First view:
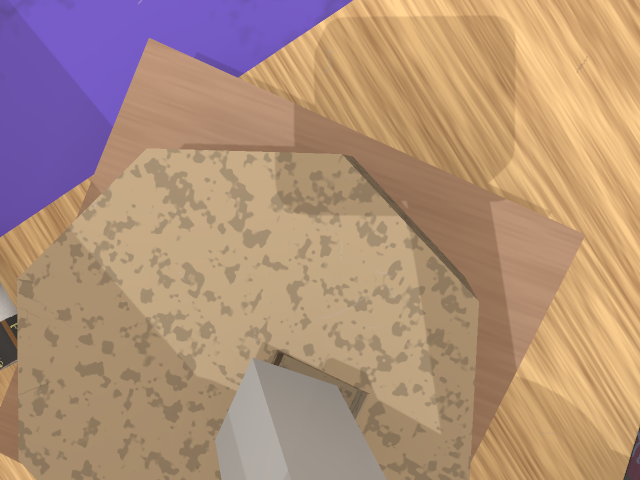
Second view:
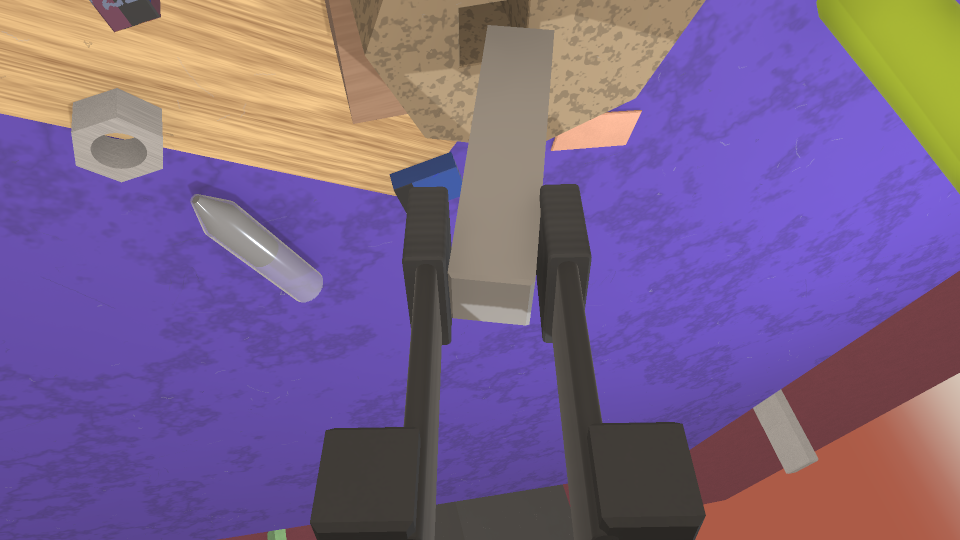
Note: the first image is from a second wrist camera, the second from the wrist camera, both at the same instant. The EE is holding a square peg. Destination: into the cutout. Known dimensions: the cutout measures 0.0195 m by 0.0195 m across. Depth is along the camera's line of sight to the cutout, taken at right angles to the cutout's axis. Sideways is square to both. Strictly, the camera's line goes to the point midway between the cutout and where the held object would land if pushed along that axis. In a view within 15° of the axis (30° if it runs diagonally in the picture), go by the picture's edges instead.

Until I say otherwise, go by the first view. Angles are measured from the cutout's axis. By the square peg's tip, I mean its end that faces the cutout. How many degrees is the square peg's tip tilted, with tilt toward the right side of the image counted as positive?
-21°

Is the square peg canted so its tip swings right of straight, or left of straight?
Left

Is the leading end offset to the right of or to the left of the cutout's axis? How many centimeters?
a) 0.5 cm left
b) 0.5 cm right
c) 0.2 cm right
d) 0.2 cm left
a

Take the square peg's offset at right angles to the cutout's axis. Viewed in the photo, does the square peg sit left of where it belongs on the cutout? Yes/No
Yes

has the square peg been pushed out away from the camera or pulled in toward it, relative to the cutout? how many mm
pulled in toward the camera, 2 mm

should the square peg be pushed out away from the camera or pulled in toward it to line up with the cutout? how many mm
pushed out away from the camera, 2 mm
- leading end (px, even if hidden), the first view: [275, 410]
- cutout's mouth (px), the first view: [302, 416]
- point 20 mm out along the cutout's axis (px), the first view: [287, 454]
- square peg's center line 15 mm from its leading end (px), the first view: [289, 452]
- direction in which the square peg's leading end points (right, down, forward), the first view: [-0.22, -0.27, 0.94]
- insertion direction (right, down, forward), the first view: [0.11, -0.10, 0.99]
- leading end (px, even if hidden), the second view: [519, 52]
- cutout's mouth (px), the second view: [493, 33]
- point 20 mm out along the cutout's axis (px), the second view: [514, 81]
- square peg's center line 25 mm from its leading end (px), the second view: [511, 116]
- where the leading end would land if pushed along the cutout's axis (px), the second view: [511, 35]
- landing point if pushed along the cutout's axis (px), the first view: [282, 398]
